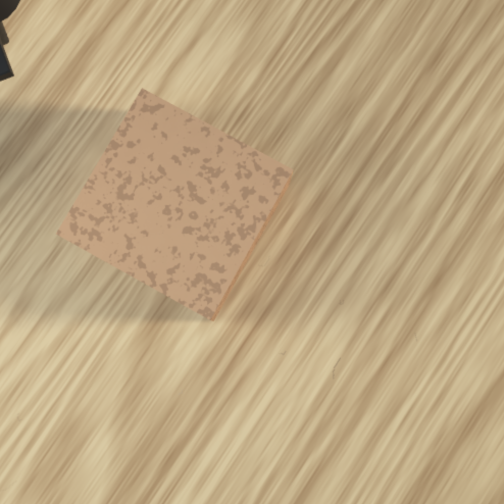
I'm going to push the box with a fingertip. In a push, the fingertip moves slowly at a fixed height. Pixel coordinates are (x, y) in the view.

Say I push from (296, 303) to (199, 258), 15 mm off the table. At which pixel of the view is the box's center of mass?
(179, 208)

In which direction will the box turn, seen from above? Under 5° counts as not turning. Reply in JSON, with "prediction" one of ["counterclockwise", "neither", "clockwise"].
{"prediction": "clockwise"}
